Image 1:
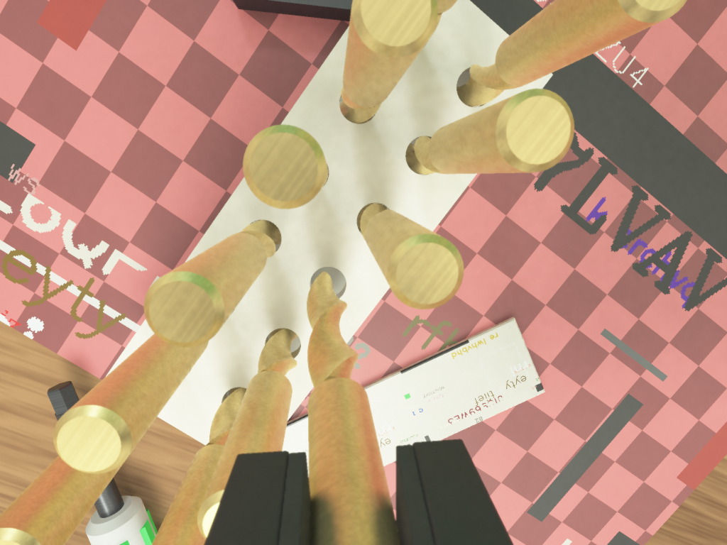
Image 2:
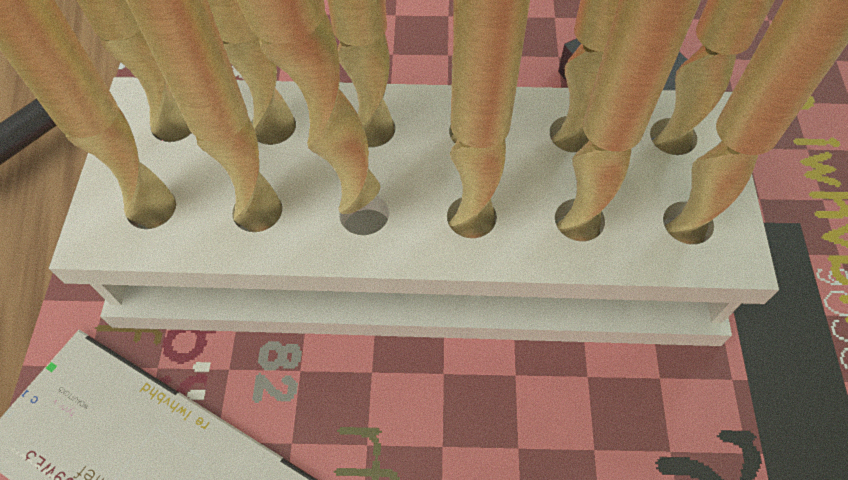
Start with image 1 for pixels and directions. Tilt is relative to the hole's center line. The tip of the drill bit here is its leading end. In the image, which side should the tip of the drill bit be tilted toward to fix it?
Right
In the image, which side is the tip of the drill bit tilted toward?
Left
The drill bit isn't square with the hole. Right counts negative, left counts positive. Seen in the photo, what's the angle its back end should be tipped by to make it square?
3°
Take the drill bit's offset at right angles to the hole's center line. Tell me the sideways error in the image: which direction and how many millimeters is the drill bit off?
Left, 1.0 mm
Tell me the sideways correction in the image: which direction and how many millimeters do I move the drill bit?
Right, 1.0 mm
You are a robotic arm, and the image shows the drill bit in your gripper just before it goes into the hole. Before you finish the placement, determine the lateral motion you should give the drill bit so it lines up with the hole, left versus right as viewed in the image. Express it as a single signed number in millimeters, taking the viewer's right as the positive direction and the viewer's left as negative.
+1.0 mm
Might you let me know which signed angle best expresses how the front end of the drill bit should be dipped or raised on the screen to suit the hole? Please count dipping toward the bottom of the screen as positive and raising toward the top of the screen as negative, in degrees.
+7°
